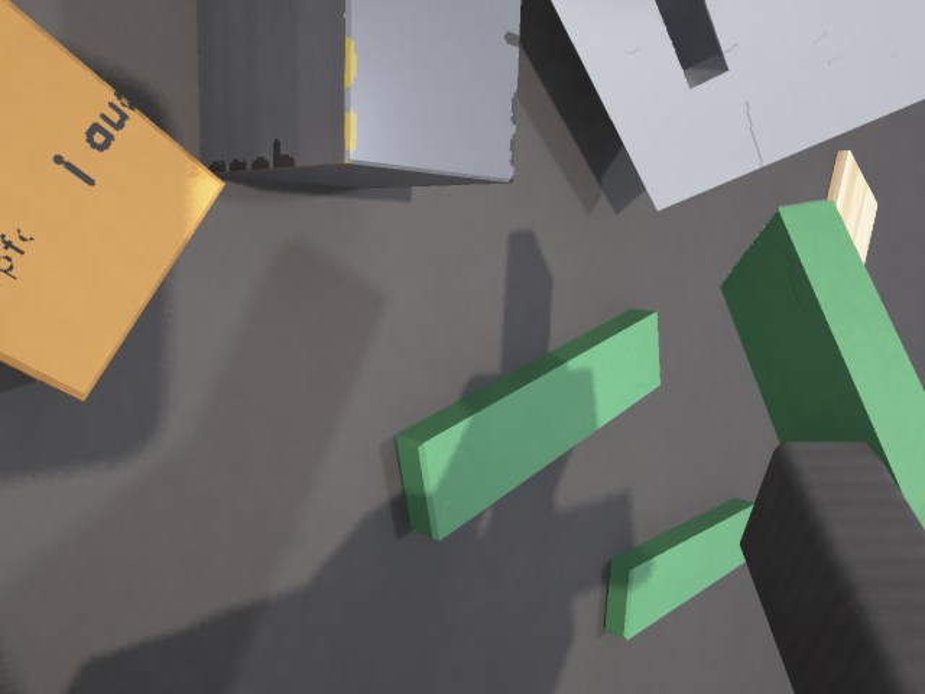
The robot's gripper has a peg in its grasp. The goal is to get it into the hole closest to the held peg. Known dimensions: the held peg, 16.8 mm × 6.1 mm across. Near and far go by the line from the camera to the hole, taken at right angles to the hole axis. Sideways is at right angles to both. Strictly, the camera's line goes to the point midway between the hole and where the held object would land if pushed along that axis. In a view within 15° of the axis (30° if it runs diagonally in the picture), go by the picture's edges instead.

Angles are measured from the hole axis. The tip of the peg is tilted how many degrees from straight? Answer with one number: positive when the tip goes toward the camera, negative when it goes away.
+20°
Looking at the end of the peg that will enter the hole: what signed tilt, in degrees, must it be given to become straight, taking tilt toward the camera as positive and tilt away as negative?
-20°
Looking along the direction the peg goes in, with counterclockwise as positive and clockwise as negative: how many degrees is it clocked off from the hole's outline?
-31°
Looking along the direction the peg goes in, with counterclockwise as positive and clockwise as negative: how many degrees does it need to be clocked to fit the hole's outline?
31°
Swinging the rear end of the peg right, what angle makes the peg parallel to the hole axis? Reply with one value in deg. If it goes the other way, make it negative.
-1
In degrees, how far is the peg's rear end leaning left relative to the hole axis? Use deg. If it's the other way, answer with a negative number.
-1
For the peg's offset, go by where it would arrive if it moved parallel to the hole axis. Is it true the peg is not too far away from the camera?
No
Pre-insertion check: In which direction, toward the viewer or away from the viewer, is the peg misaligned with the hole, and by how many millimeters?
Away from the viewer, 1.2 mm
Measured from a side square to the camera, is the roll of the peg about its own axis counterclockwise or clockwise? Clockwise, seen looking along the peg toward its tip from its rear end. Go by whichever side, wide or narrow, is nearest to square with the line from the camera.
Clockwise
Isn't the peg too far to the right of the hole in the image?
No
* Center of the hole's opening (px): (692,35)
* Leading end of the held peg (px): (769,242)
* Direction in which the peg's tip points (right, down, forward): [-0.20, -0.90, 0.38]
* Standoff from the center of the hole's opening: 44.8 mm
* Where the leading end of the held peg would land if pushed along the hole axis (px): (690,45)
